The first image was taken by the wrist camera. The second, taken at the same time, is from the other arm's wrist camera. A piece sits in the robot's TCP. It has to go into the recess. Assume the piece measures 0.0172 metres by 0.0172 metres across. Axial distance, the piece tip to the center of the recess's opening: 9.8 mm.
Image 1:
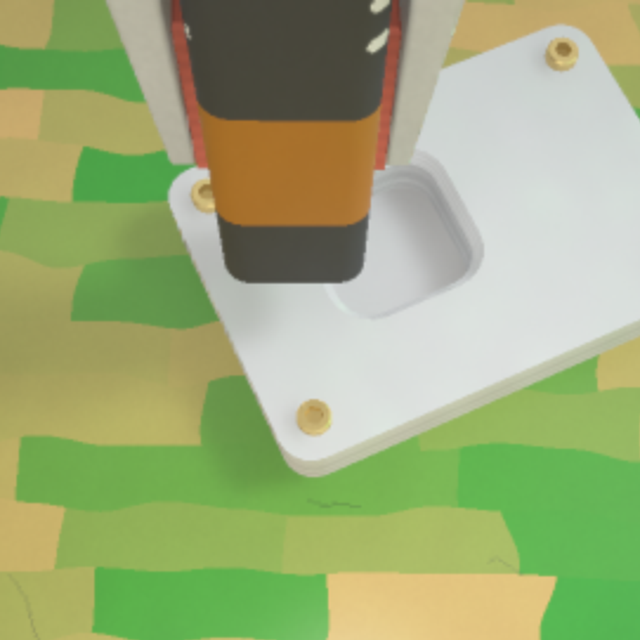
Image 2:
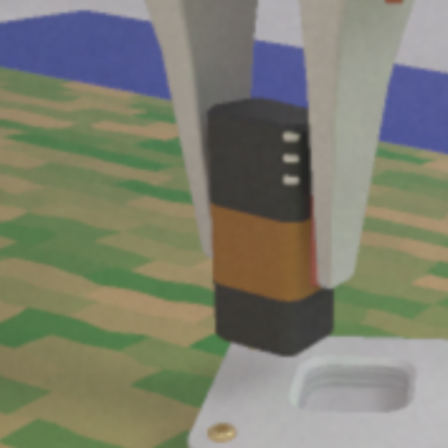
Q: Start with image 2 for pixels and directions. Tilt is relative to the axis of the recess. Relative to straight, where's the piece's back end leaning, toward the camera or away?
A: It's leaning away from the camera.
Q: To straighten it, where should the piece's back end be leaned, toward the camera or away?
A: It should be leaned toward the camera.
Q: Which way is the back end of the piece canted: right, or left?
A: It's canted right.
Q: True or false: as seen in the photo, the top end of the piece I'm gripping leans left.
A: False
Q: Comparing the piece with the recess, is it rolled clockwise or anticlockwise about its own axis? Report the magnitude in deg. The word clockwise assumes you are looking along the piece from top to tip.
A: clockwise, 22 degrees
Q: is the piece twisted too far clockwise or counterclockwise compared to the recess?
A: clockwise
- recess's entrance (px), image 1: (388, 231)
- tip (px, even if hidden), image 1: (293, 228)
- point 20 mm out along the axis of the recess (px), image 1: (396, 124)
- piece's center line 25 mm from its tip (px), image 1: (288, 45)
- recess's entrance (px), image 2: (354, 382)
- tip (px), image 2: (275, 335)
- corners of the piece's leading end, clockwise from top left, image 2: (215, 338), (262, 314), (333, 333), (290, 359)
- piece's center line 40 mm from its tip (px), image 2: (274, 113)
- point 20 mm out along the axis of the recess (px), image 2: (348, 286)
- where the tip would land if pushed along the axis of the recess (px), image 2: (281, 382)
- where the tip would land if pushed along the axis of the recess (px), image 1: (299, 272)
